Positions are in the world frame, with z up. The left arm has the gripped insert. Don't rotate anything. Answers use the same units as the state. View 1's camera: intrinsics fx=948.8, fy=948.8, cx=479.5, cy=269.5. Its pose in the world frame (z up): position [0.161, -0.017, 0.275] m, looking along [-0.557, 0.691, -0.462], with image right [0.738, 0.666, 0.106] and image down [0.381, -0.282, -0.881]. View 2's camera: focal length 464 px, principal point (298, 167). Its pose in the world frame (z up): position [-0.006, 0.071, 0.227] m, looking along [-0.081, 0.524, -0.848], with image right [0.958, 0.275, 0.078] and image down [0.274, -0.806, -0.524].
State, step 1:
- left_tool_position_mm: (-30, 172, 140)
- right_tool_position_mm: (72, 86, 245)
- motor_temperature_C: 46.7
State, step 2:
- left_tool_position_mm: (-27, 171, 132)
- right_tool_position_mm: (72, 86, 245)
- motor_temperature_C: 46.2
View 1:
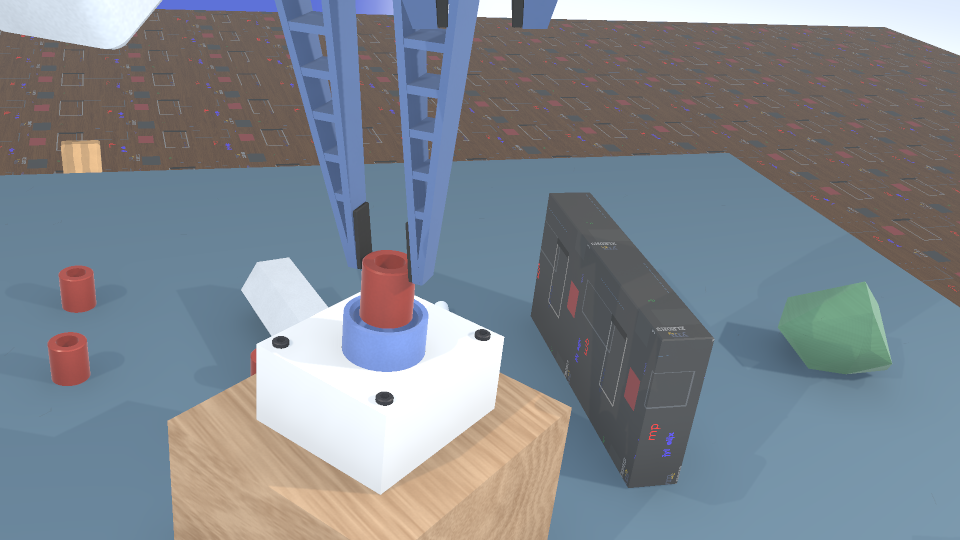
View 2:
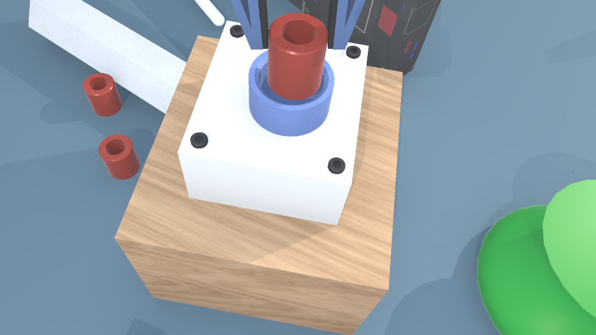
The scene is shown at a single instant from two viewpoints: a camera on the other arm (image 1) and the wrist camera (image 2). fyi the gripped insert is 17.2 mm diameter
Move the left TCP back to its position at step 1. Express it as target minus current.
(-3, 1, 8)
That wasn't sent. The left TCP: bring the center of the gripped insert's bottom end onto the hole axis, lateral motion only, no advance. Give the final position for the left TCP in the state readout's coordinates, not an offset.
(-28, 172, 132)
